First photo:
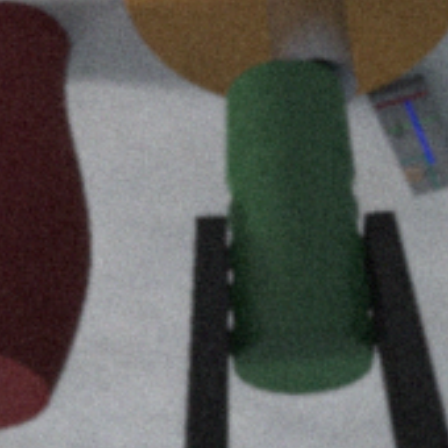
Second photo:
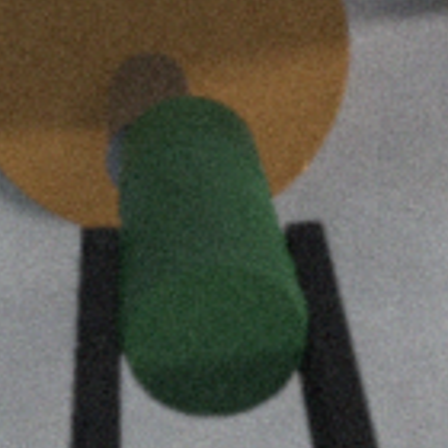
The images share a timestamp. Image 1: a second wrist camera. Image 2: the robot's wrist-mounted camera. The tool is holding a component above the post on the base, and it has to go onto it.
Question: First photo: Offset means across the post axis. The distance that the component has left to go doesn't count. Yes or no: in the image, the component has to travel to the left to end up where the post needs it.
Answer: No
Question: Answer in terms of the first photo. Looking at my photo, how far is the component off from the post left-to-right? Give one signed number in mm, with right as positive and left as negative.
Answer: -6.2 mm
